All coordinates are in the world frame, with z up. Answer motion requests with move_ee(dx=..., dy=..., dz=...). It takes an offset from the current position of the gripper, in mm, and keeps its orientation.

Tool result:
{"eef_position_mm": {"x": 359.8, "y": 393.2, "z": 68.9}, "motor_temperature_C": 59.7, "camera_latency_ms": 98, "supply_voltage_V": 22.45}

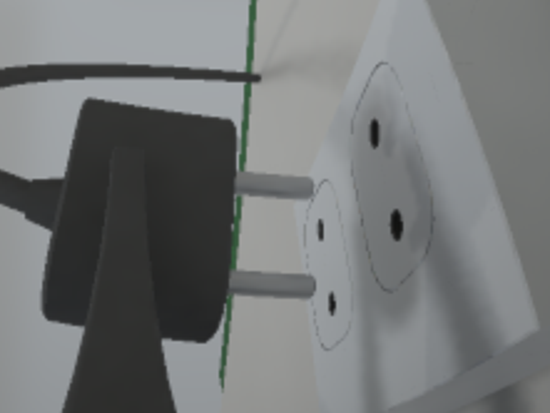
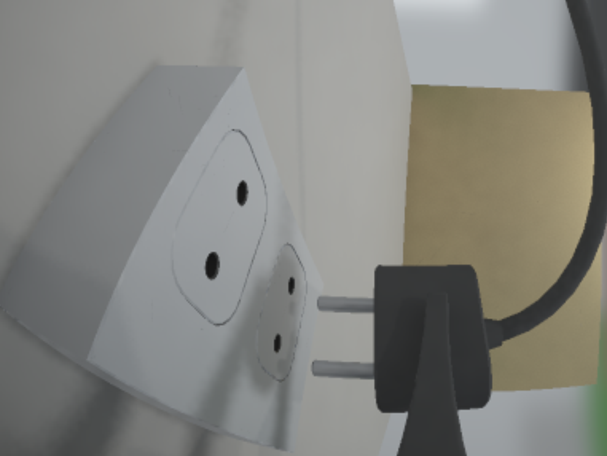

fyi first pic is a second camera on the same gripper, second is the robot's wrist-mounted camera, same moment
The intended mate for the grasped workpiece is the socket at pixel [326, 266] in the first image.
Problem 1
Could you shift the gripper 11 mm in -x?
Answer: move_ee(dx=-11.0, dy=0.0, dz=0.0)
